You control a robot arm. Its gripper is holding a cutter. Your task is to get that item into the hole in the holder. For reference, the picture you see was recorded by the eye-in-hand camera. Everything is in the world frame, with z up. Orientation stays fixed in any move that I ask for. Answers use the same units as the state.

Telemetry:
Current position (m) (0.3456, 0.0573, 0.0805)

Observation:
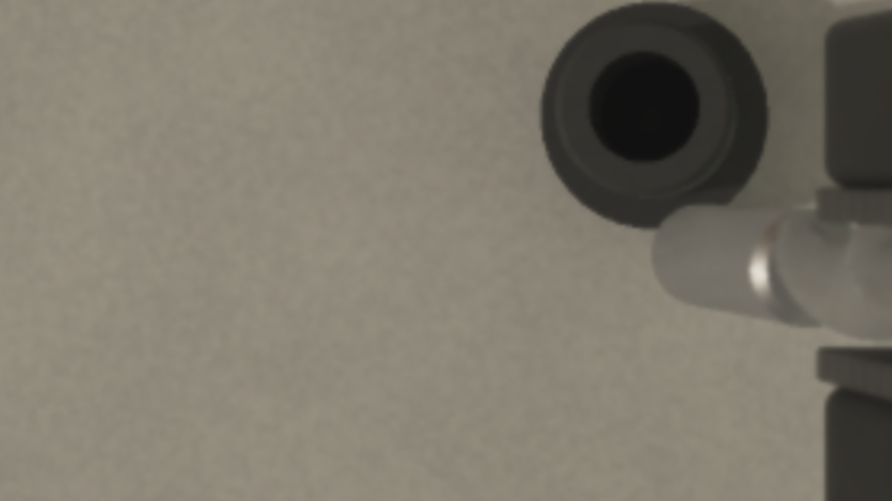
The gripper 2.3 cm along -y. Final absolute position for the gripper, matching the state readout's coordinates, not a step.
(0.3456, 0.0343, 0.0805)
